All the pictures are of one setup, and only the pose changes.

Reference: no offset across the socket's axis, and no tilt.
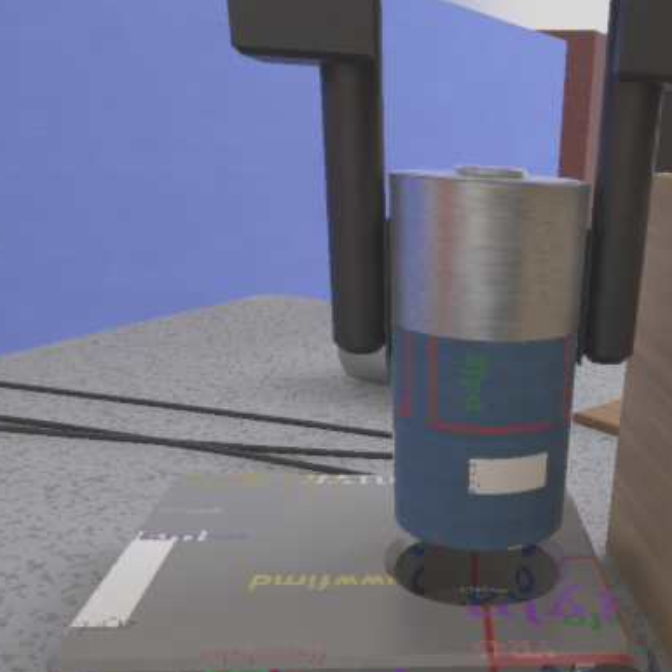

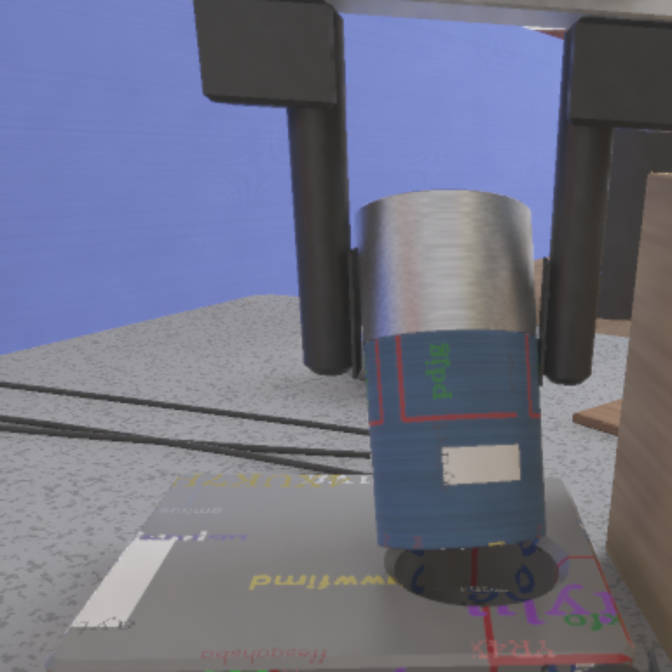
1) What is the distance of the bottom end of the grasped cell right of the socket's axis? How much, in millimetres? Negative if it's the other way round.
-3.1
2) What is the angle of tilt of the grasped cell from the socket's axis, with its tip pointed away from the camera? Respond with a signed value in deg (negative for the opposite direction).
-20.3
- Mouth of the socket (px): (477, 558)
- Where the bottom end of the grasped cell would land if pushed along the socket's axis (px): (461, 565)
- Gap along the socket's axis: 5.8 mm
